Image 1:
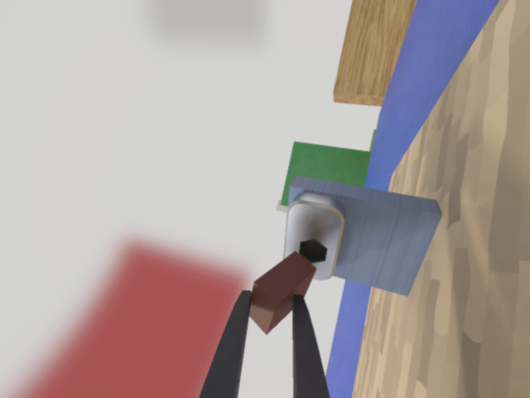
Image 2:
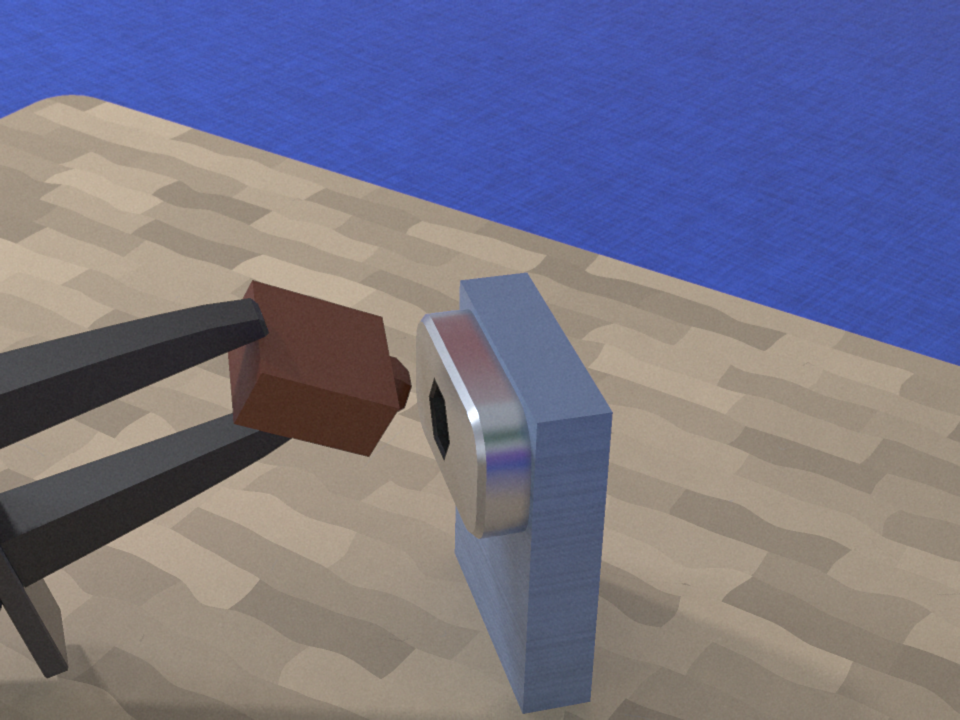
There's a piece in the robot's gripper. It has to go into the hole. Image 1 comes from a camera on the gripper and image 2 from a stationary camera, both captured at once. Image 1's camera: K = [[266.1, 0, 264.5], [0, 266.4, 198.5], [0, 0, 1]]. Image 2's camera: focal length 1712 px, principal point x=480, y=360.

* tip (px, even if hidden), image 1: x=306, y=270
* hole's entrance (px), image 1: x=312, y=251
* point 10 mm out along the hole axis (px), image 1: x=309, y=261
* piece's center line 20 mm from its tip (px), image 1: x=285, y=288
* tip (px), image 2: x=402, y=392
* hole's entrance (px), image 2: x=439, y=419
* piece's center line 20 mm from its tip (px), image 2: x=324, y=372
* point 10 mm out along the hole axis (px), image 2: x=397, y=425
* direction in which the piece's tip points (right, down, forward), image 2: [0.88, 0.24, 0.42]
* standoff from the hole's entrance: 0.0063 m
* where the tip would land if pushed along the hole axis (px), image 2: x=428, y=389
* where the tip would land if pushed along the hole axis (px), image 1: x=308, y=263

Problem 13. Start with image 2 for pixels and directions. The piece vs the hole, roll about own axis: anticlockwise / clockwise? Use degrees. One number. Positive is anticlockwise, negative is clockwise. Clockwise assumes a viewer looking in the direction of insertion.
-11

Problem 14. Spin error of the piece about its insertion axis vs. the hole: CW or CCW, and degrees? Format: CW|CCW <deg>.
CW 11

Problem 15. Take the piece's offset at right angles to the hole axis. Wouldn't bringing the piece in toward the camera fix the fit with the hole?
Yes

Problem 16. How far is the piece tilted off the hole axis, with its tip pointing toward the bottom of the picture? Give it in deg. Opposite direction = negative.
21

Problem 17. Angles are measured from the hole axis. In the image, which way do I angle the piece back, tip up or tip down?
Tip up

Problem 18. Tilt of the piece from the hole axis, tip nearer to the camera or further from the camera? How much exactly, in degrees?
13° further

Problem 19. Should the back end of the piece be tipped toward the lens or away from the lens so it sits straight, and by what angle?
Away from the lens, 13°
